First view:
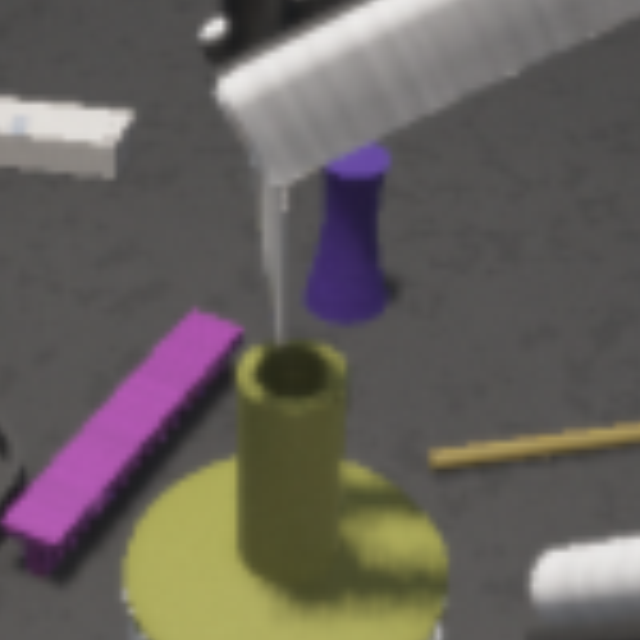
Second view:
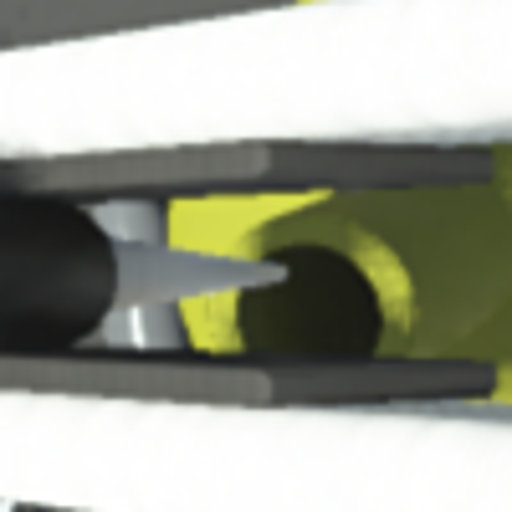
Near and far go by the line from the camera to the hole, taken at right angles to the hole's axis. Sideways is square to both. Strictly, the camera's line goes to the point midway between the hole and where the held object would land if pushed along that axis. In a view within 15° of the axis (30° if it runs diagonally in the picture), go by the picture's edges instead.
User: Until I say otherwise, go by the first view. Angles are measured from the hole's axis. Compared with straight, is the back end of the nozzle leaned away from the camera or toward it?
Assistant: Away from the camera
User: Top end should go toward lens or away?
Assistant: toward
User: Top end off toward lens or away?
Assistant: away
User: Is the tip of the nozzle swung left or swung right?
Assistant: It's swung right.
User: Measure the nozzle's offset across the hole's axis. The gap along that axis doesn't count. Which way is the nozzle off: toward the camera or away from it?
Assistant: Away from the camera, 3 mm.
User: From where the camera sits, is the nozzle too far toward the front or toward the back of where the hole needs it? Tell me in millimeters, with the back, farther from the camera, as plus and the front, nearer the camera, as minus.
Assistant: +3 mm
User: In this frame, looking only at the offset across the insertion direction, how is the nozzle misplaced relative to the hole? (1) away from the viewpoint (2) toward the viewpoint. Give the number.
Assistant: 1
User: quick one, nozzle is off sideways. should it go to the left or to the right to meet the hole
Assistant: to the right
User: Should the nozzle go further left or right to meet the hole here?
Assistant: right
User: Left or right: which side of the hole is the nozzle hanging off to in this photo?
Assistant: left
